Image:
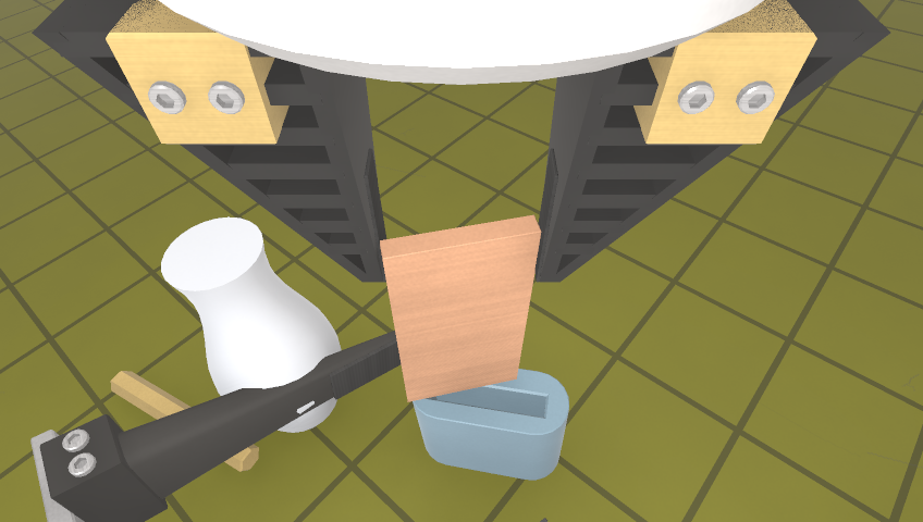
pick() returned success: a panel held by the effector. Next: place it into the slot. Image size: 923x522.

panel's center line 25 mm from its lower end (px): (461, 341)
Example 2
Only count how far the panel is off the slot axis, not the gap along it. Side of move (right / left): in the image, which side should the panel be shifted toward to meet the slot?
Right
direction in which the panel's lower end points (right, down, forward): [0.00, 0.63, 0.78]
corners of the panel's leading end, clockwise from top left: (405, 386), (511, 364), (516, 379), (407, 402)
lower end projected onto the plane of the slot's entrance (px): (461, 384)
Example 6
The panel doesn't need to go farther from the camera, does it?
No, it doesn't.
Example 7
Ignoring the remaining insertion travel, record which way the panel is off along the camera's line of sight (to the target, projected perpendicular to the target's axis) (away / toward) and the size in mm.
Away, 4.7 mm
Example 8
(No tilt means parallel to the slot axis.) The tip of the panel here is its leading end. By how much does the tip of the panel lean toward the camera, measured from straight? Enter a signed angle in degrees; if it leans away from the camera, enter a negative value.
-2°
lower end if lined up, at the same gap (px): (486, 394)
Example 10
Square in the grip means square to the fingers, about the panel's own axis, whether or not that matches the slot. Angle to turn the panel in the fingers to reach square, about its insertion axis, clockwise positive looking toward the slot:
+13°
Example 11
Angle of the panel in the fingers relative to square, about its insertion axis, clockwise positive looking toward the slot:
-13°
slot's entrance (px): (486, 396)
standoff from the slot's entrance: 1.2 mm
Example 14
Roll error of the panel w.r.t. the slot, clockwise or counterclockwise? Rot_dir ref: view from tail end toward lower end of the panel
counterclockwise
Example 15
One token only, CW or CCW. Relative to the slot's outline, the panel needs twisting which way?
CW
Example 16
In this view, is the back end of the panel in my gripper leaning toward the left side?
No
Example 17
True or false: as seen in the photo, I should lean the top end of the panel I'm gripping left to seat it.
True
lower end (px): (461, 383)
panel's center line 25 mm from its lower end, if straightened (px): (455, 339)
